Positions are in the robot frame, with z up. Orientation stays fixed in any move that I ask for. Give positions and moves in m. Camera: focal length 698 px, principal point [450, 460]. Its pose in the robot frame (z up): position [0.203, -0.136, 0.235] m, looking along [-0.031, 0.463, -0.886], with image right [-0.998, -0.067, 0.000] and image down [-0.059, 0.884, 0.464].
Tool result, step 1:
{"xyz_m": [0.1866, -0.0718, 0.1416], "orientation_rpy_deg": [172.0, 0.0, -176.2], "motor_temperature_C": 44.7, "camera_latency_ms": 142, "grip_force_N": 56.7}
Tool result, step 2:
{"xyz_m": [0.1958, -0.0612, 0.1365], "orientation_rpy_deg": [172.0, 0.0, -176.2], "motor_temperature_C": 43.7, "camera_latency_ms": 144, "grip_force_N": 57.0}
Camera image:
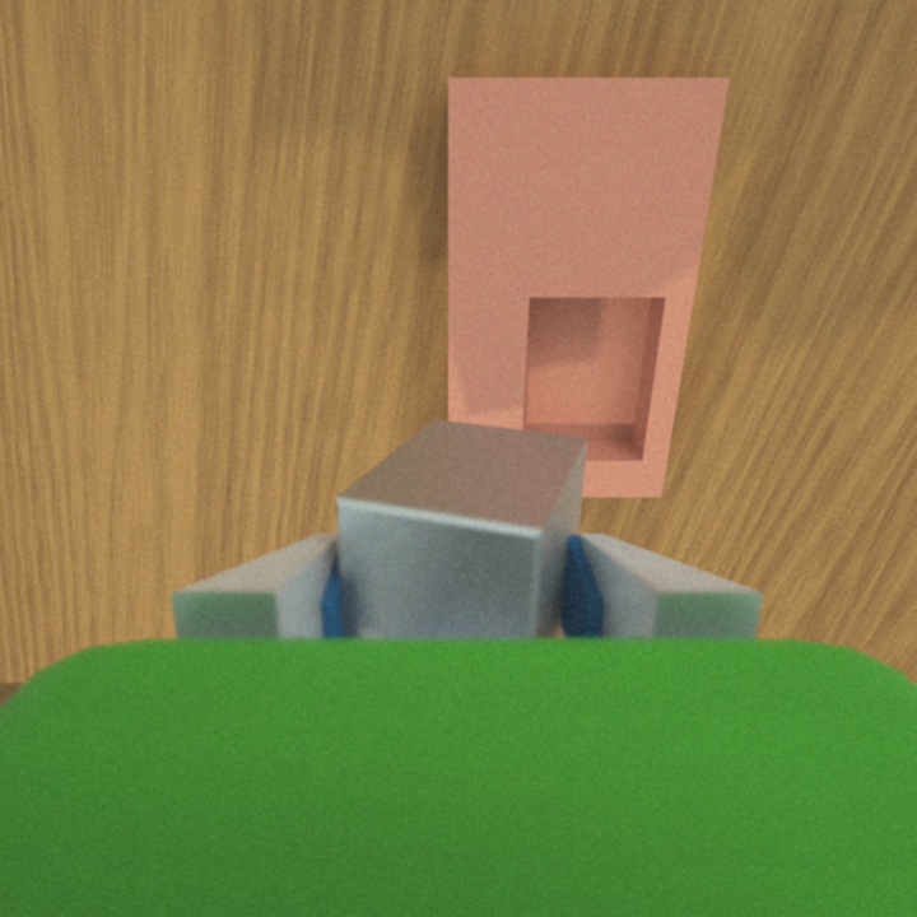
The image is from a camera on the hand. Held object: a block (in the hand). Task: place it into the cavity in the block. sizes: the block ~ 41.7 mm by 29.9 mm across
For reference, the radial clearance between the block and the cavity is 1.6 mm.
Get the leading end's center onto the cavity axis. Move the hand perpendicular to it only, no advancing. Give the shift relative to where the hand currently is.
[-0.0242, -0.0123, 0.0000]
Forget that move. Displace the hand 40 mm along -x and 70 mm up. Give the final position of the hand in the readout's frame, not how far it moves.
[0.1558, -0.0612, 0.2065]
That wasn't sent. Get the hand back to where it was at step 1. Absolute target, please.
[0.1866, -0.0718, 0.1416]
